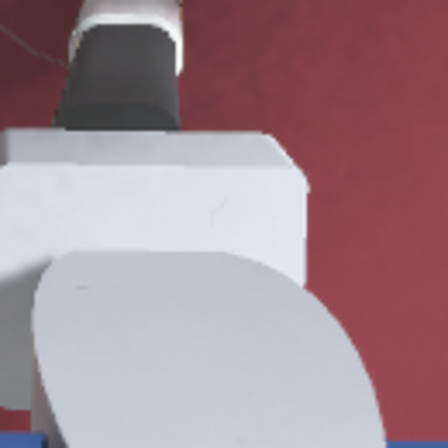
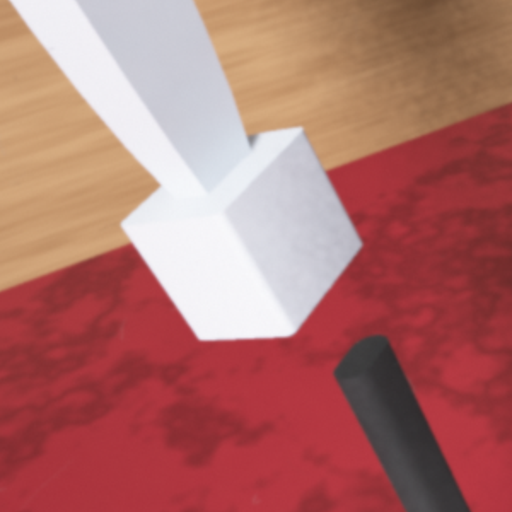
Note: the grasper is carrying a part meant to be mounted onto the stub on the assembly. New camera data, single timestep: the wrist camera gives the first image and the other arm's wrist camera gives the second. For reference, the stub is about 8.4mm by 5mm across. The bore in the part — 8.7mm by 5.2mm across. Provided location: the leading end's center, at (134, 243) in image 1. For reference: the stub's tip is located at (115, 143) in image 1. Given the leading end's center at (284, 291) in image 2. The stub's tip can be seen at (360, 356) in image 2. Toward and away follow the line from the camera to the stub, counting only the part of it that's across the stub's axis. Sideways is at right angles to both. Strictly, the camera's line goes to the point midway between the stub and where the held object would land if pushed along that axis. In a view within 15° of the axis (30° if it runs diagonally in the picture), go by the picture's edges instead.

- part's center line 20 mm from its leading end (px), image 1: (154, 306)
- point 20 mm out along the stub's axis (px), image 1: (110, 187)
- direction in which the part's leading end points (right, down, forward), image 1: [-0.08, -0.29, 0.95]
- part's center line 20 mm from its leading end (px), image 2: (190, 135)
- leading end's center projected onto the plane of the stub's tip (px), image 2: (323, 364)
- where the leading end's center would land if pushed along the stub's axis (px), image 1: (136, 216)
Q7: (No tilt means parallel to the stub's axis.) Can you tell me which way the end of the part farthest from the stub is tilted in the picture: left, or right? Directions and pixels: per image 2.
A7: Left
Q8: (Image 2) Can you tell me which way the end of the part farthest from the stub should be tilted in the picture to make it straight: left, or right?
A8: Right
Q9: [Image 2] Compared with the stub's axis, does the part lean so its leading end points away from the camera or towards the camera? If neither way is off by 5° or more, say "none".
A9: none
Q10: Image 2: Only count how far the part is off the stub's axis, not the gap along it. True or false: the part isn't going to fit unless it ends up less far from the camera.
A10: True
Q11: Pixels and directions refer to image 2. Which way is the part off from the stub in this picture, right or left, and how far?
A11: Left, 4.3 mm
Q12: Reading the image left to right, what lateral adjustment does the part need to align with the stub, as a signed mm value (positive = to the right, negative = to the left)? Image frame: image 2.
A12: +4.3 mm
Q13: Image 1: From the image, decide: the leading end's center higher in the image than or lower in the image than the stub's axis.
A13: lower
